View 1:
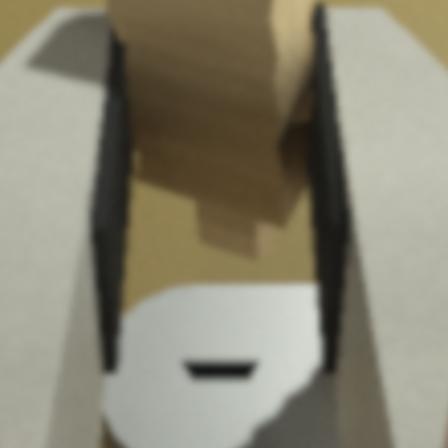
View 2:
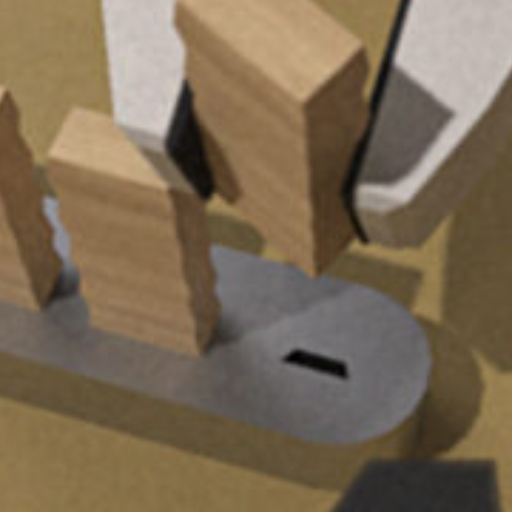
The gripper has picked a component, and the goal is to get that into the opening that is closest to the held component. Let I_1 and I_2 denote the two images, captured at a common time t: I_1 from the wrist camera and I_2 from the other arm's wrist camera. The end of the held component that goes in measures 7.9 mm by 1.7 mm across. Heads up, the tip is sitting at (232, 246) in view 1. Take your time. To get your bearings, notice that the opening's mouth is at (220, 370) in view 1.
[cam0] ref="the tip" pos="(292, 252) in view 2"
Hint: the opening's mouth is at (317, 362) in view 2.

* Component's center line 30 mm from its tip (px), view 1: (212, 19)
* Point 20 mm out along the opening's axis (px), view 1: (220, 301)
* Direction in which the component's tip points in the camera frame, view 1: [0.06, 0.70, 0.71]
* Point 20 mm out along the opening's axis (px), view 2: (313, 267)
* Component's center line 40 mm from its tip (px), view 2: (271, 41)
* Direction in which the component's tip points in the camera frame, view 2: [-0.04, 0.27, 0.96]
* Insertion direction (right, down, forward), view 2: [-0.04, 0.45, 0.89]
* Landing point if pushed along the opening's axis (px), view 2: (300, 380)
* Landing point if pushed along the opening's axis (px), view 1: (230, 345)
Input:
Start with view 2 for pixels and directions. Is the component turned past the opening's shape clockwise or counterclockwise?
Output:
clockwise
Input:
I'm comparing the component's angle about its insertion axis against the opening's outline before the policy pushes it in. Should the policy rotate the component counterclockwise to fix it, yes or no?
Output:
Yes.
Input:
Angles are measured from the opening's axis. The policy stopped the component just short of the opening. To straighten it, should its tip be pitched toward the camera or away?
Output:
Its tip should be pitched toward the camera.
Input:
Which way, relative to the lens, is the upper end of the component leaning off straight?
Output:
Toward the lens
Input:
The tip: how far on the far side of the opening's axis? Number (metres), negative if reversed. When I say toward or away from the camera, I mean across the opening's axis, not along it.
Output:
-0.0024
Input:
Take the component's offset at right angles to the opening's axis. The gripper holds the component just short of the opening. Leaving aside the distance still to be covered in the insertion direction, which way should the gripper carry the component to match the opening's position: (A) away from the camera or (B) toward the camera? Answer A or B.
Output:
A
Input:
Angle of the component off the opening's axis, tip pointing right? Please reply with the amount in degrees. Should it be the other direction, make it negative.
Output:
1
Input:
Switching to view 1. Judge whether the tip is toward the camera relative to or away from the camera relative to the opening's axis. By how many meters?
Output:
Away, 0.0030 m
